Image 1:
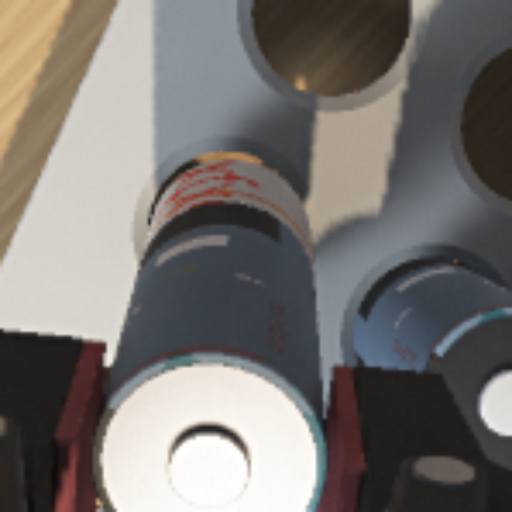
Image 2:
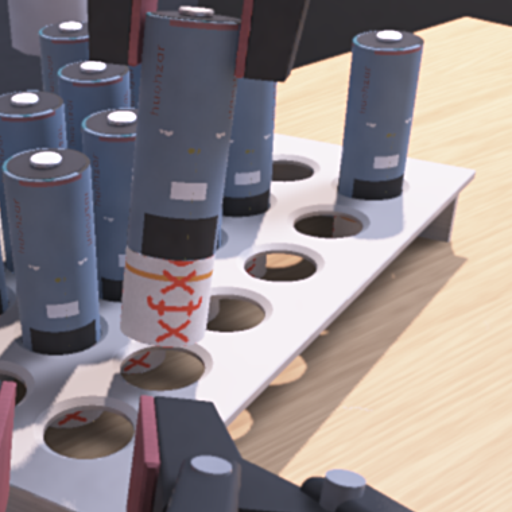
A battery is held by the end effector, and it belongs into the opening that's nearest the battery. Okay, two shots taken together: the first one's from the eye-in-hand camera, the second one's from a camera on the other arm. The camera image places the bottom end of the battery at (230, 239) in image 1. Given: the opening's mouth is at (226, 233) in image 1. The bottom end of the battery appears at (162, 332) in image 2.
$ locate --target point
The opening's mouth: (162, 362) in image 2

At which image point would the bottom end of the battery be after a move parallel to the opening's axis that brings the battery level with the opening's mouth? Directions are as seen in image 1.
(226, 233)
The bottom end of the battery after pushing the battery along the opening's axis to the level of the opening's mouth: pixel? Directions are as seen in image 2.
(162, 363)
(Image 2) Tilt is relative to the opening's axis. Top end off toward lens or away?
away
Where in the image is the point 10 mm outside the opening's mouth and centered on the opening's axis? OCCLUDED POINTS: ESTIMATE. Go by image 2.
(161, 327)
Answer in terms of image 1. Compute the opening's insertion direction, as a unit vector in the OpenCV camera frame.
[-0.09, -0.28, 0.96]
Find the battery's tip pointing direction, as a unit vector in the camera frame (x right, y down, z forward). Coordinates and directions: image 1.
[0.00, -0.45, 0.89]
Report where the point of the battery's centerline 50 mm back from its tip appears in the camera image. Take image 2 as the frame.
(185, 116)
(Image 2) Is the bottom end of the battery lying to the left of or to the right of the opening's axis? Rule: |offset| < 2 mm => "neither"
neither
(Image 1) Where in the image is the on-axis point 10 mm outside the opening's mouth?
(231, 241)
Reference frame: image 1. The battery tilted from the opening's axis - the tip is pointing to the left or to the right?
Right
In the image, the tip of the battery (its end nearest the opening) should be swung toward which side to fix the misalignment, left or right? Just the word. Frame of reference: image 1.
left
